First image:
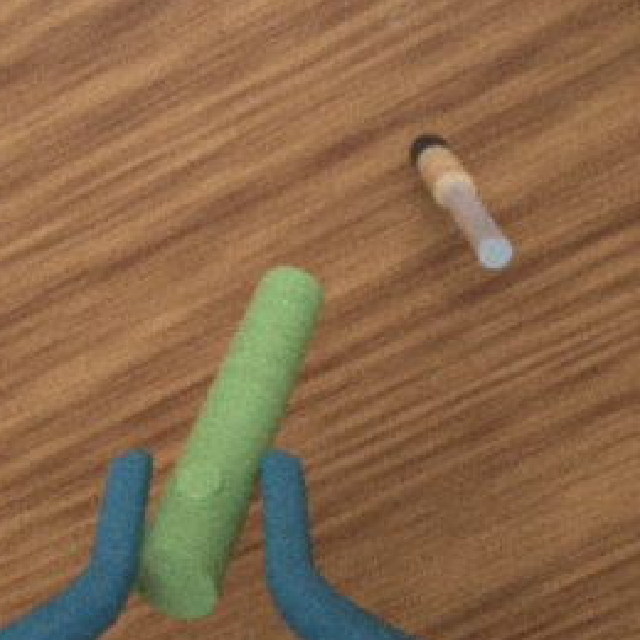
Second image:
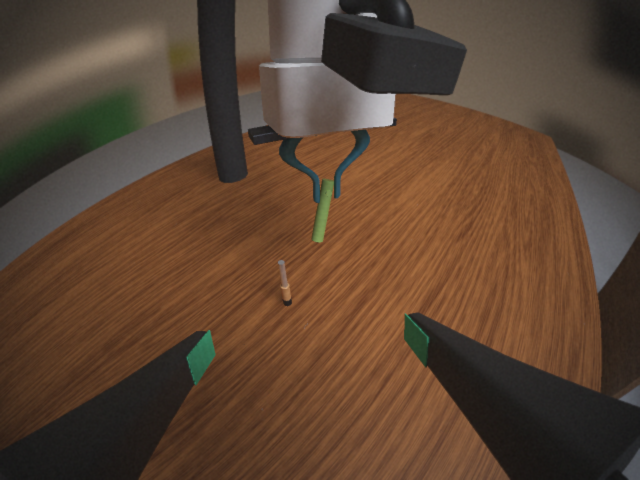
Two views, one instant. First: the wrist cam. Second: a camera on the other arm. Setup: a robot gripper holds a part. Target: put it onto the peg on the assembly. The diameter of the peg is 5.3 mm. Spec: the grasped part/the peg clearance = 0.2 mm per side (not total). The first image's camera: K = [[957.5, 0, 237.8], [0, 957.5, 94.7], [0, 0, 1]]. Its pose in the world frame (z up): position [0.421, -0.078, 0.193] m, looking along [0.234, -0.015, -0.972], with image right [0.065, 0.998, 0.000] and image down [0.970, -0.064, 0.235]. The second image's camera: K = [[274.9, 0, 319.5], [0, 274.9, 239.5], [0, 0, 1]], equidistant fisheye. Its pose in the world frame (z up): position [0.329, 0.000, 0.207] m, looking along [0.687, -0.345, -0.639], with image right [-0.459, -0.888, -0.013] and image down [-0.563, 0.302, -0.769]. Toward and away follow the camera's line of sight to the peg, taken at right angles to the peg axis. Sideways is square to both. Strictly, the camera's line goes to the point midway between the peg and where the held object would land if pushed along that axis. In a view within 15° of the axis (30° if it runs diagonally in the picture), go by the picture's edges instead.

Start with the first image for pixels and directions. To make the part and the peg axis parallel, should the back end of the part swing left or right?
Right
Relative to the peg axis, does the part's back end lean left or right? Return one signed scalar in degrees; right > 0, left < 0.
-20
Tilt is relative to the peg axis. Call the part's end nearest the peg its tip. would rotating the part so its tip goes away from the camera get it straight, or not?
yes
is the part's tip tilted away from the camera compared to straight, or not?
no
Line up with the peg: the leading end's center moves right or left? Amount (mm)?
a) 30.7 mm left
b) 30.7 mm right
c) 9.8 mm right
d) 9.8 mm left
b
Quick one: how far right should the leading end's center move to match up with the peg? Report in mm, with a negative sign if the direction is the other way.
30.7
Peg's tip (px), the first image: (494, 252)
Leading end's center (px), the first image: (291, 293)
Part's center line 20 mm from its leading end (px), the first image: (253, 386)
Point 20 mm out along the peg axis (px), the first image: (533, 311)
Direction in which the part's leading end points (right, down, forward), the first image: [0.29, -0.41, 0.86]
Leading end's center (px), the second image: (317, 240)
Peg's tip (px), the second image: (281, 262)
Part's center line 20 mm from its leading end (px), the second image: (321, 216)
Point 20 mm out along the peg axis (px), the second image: (278, 243)
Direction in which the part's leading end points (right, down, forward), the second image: [-0.18, 0.91, 0.37]
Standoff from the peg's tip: 10.6 mm
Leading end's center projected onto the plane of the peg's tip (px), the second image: (317, 249)
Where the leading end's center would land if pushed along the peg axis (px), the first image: (287, 264)
